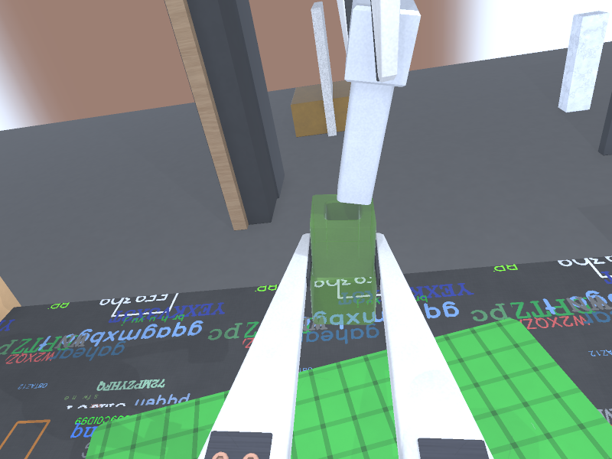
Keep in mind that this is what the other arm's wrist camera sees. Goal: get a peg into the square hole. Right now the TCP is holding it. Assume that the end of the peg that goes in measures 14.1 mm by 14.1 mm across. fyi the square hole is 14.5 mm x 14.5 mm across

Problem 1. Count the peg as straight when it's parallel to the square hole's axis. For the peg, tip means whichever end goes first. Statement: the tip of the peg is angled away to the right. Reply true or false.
false
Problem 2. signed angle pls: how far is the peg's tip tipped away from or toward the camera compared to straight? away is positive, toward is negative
+6°
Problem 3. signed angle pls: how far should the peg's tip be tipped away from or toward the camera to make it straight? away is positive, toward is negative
-6°
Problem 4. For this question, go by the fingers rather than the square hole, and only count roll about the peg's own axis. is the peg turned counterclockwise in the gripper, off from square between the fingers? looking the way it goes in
no
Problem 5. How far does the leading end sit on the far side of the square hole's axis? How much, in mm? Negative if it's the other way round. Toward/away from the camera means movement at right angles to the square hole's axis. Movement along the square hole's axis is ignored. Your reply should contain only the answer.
+1
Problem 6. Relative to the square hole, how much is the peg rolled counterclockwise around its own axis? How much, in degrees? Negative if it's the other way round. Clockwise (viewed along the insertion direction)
-2
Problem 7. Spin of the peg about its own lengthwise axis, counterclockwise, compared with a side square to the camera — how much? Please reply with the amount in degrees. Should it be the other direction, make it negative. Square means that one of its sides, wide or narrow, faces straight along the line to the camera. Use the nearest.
+5
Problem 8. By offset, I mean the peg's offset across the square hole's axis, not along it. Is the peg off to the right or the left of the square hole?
It's off to the right.
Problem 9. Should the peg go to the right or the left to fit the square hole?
It should go to the left.
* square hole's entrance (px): (342, 209)
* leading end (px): (354, 193)
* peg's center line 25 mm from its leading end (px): (362, 140)
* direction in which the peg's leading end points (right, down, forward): [-0.06, 0.76, 0.65]
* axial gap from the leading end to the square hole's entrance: 7 mm
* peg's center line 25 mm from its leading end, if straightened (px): (354, 137)
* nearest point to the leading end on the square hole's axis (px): (342, 194)
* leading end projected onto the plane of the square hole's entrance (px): (353, 208)
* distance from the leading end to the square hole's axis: 5 mm
